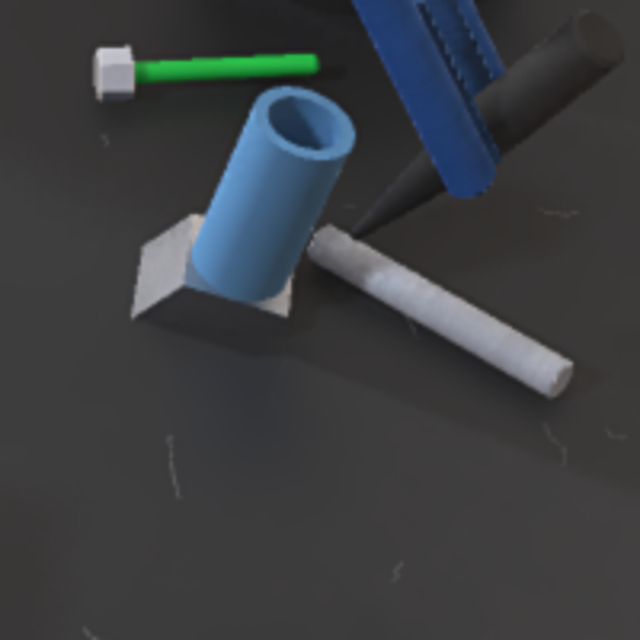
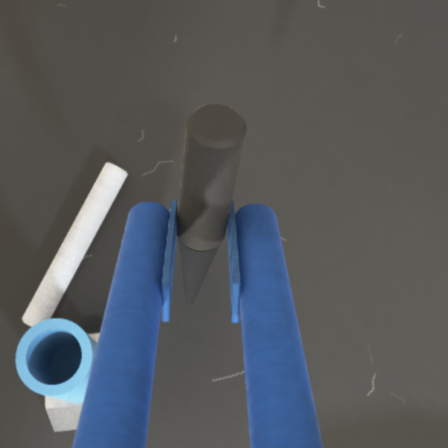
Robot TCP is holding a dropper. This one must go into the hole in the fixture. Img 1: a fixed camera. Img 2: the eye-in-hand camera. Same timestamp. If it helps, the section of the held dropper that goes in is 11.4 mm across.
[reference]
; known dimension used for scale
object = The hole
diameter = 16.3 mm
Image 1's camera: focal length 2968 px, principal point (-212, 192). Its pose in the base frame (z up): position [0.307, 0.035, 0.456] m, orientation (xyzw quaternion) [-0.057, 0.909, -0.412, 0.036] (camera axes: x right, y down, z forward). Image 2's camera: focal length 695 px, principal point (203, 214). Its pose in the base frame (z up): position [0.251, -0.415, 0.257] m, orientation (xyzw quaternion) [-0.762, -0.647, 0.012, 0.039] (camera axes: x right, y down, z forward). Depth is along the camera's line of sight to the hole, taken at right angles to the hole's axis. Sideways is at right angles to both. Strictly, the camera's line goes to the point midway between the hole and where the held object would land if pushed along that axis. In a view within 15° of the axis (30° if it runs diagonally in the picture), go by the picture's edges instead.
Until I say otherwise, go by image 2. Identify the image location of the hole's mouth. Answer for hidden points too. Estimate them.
(53, 356)

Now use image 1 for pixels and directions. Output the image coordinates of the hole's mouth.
(304, 123)

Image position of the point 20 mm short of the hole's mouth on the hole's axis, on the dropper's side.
(335, 53)

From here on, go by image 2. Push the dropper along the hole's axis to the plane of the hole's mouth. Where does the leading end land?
(190, 306)

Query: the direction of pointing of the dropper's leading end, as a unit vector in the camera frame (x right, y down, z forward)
[-0.09, 0.59, 0.80]

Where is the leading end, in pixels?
(189, 301)

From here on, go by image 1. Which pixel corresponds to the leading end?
(354, 236)

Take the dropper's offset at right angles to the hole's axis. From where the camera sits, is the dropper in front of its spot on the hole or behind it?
in front

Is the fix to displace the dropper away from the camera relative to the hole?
Yes

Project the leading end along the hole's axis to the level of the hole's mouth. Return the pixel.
(340, 266)

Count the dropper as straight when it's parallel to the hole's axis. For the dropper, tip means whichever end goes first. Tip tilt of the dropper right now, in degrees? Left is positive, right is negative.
+19°

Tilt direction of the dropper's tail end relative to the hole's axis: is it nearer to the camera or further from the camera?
nearer

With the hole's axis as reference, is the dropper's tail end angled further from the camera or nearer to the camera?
nearer

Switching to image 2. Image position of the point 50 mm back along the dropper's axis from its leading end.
(206, 194)

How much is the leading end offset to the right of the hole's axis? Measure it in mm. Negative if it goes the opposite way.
39.6
